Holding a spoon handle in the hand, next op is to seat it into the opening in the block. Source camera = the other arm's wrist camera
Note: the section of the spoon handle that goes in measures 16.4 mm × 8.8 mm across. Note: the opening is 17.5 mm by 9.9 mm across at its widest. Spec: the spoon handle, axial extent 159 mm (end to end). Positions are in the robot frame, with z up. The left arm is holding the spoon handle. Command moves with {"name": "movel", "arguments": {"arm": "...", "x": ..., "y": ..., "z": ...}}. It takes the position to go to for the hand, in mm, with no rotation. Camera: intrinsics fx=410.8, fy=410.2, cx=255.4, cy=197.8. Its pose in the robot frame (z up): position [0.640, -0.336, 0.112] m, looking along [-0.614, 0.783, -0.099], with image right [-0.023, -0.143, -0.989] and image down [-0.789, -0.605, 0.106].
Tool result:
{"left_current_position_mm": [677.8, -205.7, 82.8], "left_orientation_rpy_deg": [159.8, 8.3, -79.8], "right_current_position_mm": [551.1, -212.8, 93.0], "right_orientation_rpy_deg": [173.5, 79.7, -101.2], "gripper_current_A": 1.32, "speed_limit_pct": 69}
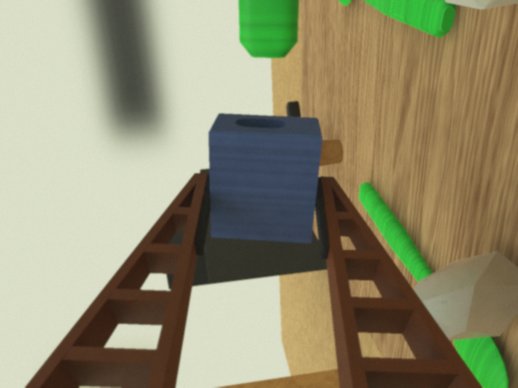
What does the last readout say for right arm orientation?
[173.5, 79.7, -101.2]

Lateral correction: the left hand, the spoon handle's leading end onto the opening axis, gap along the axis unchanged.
{"name": "movel", "arguments": {"arm": "left", "x": 675.5, "y": -192.1, "z": 82.1}}

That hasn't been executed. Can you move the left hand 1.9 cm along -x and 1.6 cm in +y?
{"name": "movel", "arguments": {"arm": "left", "x": 658.8, "y": -189.7, "z": 82.8}}
